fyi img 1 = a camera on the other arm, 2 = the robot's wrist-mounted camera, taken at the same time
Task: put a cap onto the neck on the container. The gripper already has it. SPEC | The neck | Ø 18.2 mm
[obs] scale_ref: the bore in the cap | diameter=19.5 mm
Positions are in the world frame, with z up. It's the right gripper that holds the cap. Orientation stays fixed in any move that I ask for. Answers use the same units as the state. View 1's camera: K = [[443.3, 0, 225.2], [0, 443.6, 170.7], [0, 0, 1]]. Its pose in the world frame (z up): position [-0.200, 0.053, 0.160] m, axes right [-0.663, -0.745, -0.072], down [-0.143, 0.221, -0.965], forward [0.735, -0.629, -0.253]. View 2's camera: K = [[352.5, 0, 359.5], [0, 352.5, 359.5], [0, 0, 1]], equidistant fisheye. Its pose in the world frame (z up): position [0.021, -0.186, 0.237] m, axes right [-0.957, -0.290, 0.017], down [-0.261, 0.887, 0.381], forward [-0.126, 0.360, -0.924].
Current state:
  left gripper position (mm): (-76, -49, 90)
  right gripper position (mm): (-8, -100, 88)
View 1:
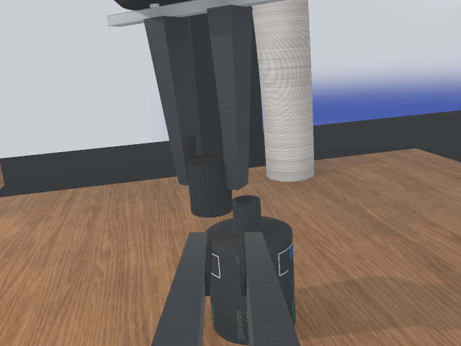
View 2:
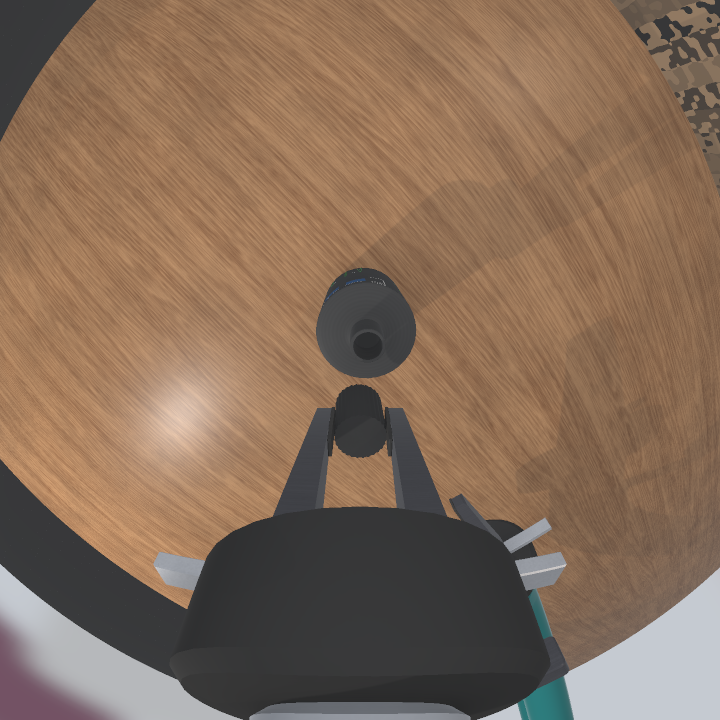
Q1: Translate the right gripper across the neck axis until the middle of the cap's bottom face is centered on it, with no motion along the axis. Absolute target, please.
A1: (-3, -132, 88)
